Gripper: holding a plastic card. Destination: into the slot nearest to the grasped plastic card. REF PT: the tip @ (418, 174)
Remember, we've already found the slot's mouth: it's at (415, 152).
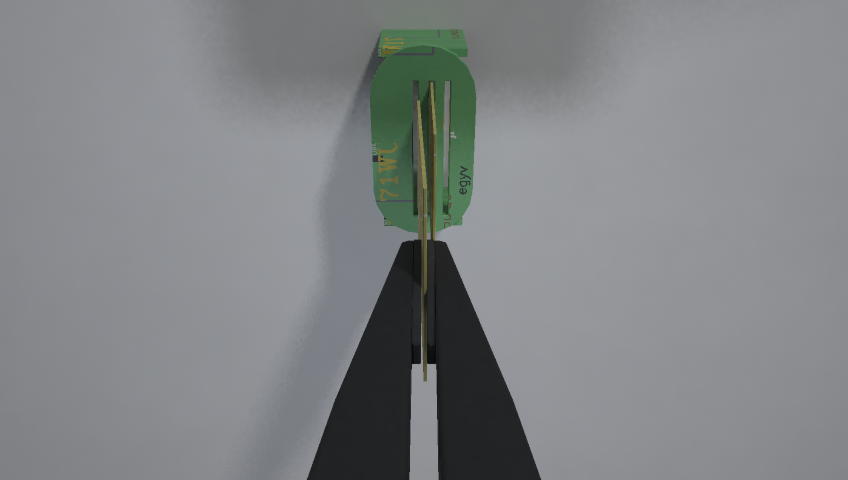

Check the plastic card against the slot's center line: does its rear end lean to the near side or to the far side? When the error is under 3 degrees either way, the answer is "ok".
Near side
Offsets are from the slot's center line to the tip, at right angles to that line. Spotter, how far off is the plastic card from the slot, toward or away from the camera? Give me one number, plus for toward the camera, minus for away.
-1 mm
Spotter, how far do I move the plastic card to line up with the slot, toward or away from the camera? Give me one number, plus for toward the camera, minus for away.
+1 mm
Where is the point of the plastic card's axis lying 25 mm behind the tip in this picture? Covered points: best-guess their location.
(420, 200)
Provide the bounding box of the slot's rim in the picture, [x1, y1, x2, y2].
[412, 82, 418, 214]
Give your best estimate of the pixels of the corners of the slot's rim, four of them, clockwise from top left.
(412, 82), (418, 82), (418, 214), (413, 214)
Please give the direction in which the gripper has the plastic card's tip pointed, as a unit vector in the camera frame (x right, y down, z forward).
[-0.03, -0.42, 0.91]
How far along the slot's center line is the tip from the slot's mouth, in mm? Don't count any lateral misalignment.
19 mm
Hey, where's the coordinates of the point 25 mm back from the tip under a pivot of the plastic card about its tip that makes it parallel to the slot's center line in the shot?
(419, 205)
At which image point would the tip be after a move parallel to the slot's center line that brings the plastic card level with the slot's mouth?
(418, 154)
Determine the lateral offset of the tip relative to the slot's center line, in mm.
1
